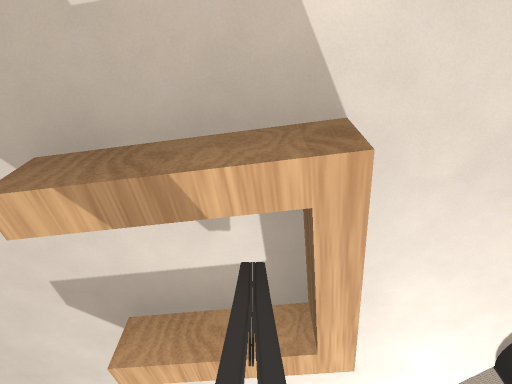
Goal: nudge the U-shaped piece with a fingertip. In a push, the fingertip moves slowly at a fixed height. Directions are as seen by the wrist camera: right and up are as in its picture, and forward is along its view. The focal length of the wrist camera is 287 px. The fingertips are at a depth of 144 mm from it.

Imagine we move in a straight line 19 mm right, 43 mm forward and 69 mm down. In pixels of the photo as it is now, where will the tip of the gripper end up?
(281, 363)

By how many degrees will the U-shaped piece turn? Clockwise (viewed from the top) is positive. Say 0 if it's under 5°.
0

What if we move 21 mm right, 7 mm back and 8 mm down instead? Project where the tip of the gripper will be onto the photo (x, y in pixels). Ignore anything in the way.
(295, 298)
